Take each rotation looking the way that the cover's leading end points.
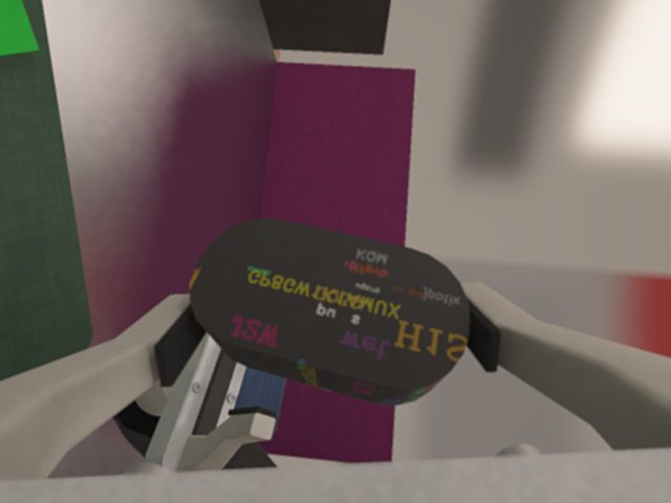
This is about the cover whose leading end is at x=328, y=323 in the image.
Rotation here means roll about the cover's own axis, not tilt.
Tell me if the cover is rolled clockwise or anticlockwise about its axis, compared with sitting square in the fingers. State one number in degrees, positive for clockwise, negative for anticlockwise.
17.7
